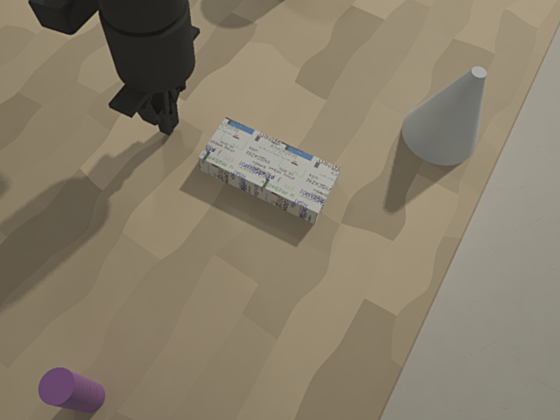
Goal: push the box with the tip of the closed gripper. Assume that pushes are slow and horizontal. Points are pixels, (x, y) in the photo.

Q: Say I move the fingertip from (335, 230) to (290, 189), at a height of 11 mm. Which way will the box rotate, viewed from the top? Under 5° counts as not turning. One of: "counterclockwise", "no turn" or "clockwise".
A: no turn
